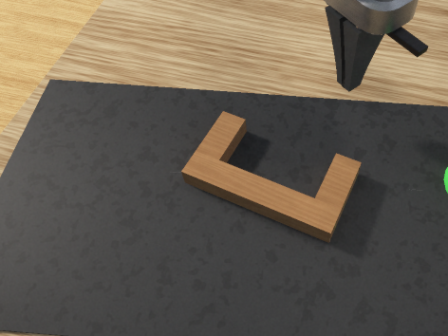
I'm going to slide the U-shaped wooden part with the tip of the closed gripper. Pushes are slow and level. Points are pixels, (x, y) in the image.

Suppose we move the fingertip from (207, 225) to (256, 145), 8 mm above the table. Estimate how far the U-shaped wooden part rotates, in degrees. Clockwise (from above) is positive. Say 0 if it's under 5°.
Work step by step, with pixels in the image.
In the image, it goes mostly up.
The center of mass is at (267, 181).
The push's line passes left of the center of mass.
Pushing up, left of the center of mass, turns it clockwise.
Answer: 42
